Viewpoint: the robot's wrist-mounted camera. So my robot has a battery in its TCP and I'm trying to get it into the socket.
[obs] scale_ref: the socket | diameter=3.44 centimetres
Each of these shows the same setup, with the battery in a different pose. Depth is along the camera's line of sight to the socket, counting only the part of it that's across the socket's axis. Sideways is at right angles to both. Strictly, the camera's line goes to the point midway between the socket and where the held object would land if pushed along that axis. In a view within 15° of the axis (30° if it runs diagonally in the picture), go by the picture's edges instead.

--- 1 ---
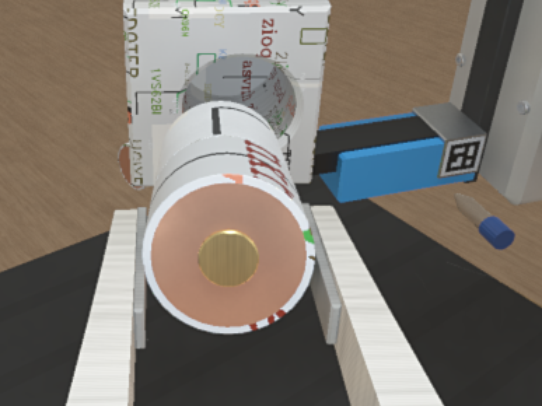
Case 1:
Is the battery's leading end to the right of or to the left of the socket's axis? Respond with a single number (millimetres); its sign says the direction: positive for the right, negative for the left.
-7.7
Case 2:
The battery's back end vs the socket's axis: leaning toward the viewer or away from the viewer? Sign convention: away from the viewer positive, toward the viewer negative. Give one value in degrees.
-17.8

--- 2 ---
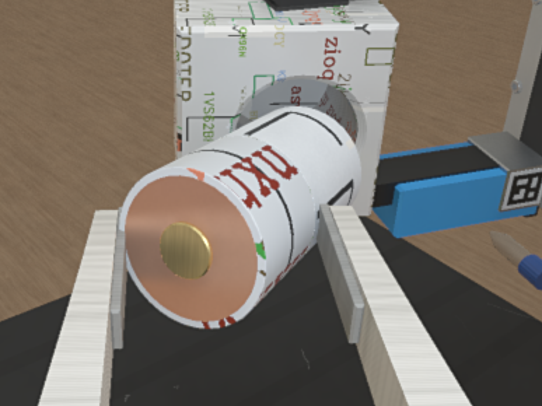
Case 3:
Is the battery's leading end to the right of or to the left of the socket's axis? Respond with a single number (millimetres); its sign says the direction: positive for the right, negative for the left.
-1.6
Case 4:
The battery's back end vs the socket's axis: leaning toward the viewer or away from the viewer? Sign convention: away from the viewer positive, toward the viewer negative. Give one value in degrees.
-25.5

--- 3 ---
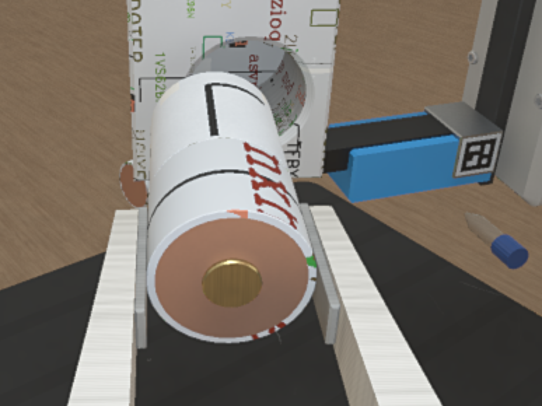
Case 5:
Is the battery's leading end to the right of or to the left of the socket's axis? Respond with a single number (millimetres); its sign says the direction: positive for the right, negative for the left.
-11.1
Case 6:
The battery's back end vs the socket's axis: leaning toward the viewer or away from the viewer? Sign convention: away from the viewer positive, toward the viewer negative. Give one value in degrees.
-0.4

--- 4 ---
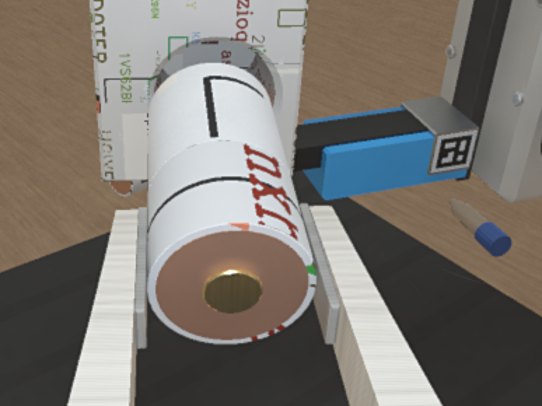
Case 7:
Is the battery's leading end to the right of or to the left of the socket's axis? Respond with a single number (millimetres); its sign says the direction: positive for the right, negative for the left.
-2.0
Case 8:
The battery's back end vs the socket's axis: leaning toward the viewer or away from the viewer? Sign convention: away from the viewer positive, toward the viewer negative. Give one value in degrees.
2.7

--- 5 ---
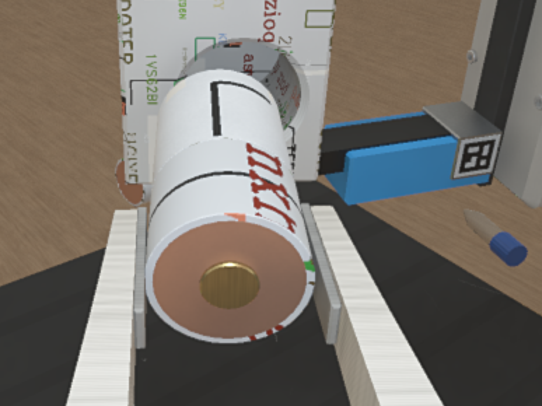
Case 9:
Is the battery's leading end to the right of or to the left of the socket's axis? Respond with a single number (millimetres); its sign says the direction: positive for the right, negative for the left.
-7.2

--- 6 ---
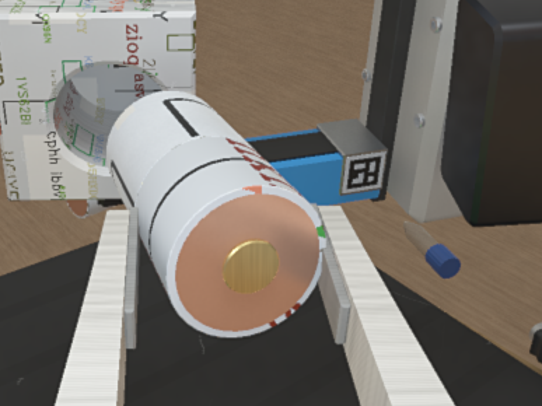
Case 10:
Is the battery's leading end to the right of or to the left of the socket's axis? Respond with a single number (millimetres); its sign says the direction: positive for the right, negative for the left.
15.4
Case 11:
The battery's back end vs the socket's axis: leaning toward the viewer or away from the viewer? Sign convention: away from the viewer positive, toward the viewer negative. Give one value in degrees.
-9.7

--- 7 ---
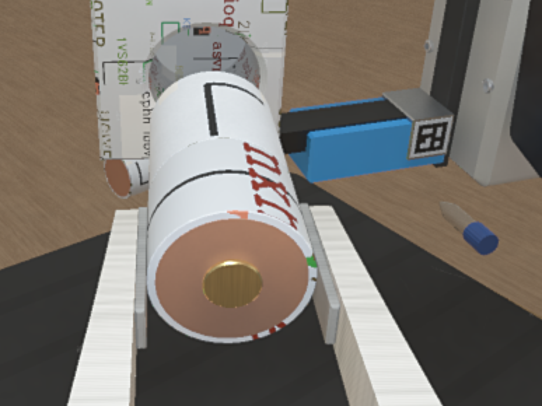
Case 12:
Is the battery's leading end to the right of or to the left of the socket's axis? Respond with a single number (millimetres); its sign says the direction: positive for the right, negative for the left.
0.0
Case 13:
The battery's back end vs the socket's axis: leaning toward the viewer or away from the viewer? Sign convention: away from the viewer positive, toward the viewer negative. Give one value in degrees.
0.0

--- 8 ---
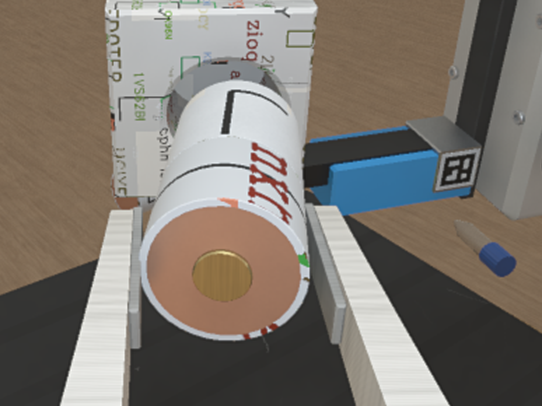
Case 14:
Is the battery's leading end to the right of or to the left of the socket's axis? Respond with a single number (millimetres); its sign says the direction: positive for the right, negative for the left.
2.3
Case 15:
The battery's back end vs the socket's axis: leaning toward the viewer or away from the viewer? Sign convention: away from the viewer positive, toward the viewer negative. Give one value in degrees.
-6.1
